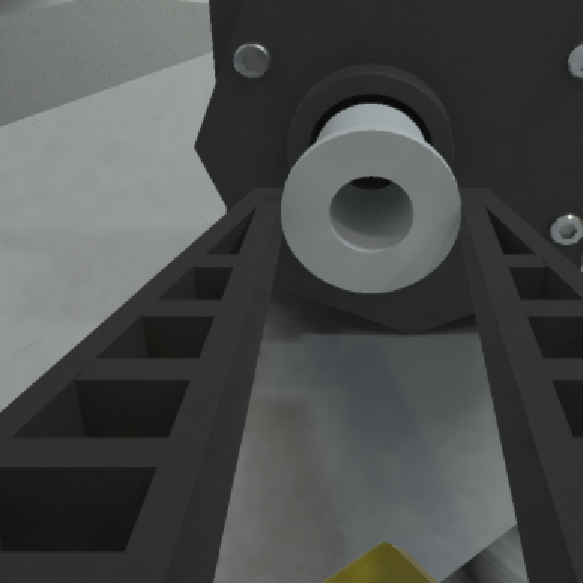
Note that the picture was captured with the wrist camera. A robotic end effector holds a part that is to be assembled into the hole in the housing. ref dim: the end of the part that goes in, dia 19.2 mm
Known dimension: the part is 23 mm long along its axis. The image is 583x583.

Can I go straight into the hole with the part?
Yes. It's lined up and straight, so slide it straight in.
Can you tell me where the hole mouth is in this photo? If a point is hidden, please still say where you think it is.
[370, 154]
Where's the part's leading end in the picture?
[370, 157]
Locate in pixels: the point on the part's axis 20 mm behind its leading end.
[371, 207]
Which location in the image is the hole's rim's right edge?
[433, 154]
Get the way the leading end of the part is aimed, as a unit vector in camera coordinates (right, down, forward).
[0.00, -0.39, 0.92]
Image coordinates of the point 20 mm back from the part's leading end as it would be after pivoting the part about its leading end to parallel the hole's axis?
[370, 207]
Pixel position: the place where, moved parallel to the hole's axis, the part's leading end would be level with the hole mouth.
[370, 151]
